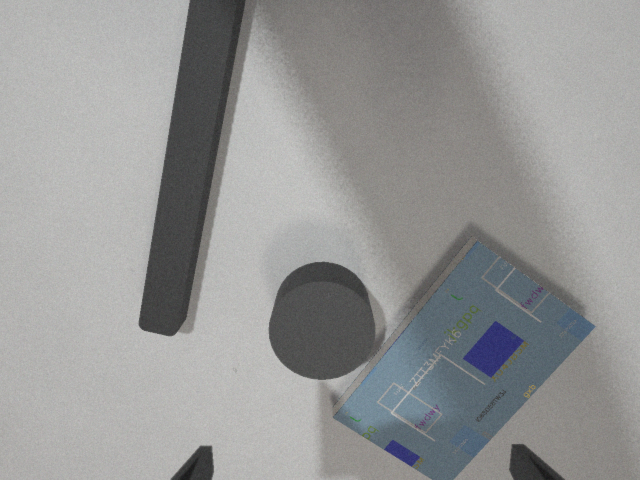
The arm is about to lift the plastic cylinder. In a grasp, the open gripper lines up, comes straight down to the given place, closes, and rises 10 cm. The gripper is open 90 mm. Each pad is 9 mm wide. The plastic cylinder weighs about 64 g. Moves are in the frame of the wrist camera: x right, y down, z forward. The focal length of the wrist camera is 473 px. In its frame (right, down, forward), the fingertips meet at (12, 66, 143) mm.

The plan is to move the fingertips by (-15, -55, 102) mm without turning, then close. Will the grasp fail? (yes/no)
yes
